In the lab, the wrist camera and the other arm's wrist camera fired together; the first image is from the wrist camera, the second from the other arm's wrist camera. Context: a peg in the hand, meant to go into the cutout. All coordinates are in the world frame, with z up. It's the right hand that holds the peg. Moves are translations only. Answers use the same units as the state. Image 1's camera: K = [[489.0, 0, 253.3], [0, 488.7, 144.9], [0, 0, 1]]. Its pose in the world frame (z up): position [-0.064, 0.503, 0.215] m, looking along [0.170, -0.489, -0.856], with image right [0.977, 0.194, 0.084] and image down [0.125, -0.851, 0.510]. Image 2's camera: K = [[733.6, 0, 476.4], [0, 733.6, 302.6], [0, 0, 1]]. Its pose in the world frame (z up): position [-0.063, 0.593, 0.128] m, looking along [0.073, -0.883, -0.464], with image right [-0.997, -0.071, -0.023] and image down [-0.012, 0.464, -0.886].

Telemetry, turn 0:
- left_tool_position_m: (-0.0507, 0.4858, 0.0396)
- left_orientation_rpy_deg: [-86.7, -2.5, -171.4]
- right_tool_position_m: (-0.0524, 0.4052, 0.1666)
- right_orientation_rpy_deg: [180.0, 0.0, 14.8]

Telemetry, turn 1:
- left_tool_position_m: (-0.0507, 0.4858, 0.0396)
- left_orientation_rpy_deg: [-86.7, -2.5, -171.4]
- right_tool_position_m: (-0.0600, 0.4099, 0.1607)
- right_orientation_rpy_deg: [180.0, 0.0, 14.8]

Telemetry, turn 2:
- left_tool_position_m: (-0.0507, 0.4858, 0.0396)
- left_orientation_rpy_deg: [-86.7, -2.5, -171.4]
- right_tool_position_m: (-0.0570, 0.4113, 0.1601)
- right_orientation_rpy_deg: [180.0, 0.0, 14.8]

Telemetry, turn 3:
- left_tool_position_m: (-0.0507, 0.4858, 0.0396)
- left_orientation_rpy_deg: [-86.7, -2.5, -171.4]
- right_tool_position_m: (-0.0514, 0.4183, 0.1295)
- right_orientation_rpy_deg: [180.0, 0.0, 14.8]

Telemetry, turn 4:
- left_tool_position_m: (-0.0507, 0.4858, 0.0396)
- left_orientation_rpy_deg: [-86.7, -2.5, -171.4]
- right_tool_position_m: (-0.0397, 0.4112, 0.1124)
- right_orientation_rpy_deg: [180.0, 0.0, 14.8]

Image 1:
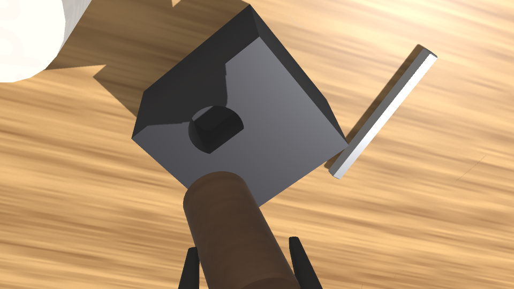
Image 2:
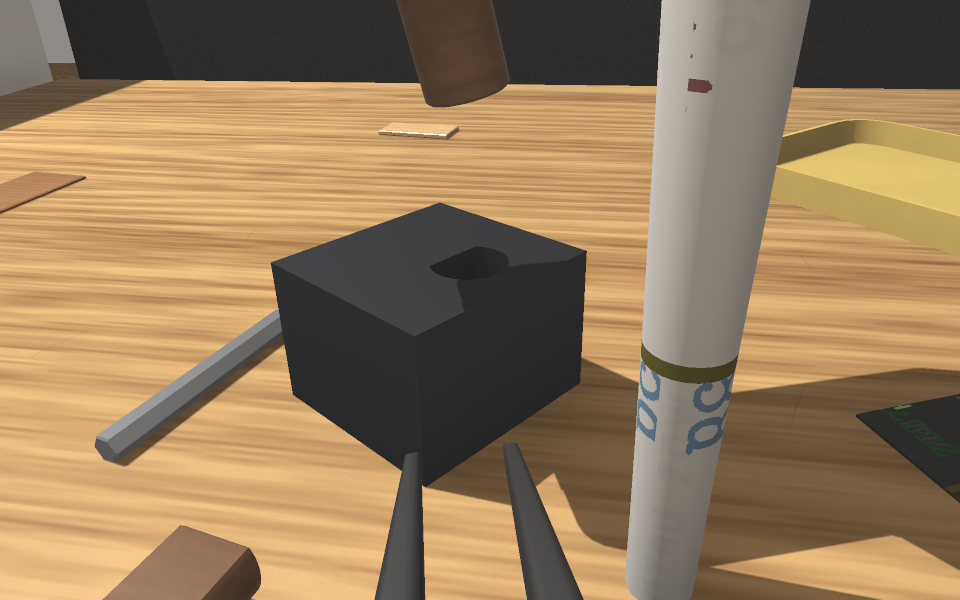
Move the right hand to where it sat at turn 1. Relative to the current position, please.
(-0.0203, -0.0013, 0.0483)
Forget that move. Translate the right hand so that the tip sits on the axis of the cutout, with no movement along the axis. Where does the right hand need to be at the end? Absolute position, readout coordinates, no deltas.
(-0.0387, 0.4104, 0.1124)
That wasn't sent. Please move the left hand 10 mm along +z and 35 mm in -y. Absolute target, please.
(-0.0507, 0.4508, 0.0496)
